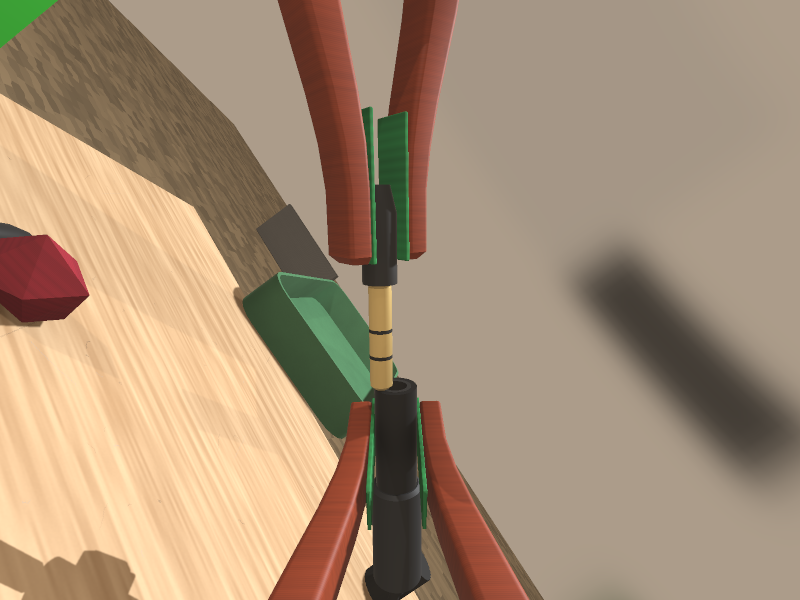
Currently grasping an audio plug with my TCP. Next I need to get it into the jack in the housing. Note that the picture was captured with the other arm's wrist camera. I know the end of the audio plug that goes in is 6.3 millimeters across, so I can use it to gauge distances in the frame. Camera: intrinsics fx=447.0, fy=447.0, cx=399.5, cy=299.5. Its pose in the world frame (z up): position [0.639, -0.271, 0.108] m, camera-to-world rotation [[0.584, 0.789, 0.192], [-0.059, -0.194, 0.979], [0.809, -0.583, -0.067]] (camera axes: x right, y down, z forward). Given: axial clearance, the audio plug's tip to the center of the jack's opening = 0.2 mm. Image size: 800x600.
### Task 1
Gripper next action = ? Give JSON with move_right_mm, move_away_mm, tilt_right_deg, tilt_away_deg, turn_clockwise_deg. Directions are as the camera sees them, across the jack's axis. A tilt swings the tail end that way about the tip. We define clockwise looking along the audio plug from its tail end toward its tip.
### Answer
{"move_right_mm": 4.0, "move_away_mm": 1.2, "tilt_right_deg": 0, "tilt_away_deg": 0, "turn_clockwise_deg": 0}
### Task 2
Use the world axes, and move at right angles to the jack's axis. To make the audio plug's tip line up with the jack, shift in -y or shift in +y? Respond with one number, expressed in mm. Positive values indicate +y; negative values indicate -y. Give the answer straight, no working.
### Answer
+1.1
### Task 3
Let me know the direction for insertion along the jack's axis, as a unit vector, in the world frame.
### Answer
[0.82, 0.03, -0.58]
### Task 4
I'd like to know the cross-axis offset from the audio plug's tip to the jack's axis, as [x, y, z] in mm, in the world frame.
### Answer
[2.3, 1.1, 3.3]
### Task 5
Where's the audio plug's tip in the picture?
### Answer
(381, 387)
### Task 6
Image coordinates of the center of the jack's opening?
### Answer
(395, 385)
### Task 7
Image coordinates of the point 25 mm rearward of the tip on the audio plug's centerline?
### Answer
(380, 301)
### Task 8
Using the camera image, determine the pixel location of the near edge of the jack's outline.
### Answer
(395, 390)
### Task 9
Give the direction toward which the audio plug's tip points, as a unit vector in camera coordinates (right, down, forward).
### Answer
[0.01, 0.98, 0.22]
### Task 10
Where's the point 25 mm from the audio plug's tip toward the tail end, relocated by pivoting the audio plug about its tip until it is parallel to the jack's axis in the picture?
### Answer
(380, 301)
